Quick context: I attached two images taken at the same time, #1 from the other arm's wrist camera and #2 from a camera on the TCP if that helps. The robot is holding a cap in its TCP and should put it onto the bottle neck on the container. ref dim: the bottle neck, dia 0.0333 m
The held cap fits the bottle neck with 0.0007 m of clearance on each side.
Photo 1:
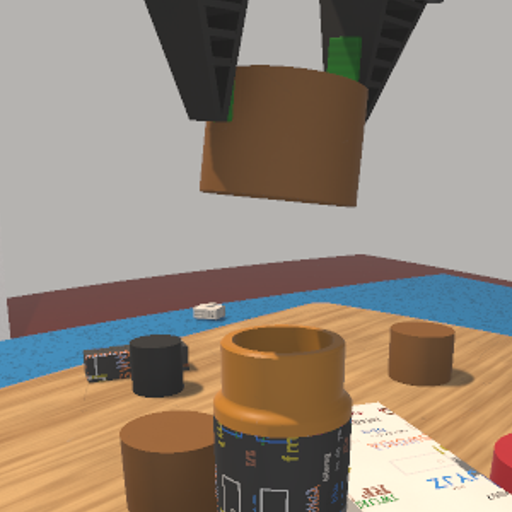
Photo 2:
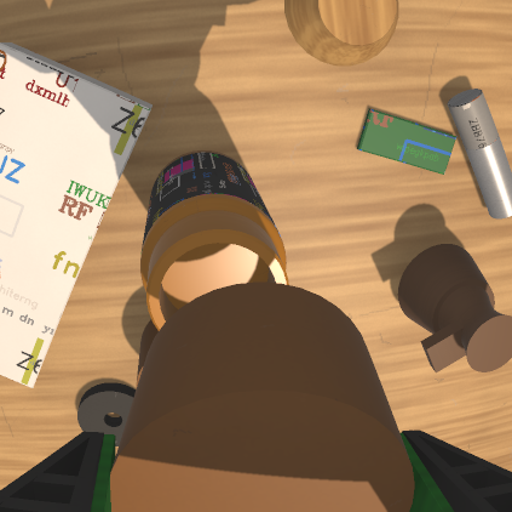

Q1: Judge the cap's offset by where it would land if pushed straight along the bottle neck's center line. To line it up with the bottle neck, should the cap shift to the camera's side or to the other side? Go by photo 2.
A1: the other side
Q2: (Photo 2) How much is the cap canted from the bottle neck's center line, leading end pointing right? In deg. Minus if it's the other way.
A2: 6
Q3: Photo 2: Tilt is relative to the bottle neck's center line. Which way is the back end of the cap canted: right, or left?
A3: It's canted left.
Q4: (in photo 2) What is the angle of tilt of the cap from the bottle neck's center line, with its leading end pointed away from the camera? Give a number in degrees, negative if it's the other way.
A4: 3
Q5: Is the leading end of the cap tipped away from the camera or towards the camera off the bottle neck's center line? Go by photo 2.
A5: Away
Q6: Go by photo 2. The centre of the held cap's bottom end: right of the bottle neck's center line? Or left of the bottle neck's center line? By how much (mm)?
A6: Right, 4.3 mm
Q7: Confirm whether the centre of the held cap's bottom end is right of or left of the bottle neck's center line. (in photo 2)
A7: Right
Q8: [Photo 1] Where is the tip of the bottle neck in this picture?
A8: (283, 338)
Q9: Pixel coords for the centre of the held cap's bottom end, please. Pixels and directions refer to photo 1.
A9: (277, 198)
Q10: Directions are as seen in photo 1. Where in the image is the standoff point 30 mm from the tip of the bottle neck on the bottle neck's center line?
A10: (283, 225)
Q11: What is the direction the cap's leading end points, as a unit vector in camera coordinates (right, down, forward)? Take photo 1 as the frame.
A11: [-0.10, 0.96, 0.28]
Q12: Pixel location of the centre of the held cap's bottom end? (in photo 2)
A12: (258, 385)
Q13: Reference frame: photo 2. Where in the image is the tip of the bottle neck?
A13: (218, 298)
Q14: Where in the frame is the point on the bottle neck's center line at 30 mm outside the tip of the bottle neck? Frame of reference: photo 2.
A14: (230, 372)
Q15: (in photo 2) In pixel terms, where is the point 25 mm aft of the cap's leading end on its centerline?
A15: (261, 489)
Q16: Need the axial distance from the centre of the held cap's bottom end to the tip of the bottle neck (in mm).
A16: 37.1 mm
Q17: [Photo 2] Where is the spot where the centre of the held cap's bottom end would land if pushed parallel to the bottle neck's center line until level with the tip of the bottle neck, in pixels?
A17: (236, 290)
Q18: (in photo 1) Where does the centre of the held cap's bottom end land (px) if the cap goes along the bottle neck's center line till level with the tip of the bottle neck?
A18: (277, 342)
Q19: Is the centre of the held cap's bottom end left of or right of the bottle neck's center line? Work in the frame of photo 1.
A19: Left
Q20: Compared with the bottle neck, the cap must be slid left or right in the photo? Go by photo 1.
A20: Right
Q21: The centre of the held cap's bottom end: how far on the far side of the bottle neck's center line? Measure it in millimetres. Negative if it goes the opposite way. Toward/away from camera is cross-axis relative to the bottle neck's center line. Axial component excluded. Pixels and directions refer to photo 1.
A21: -4.2
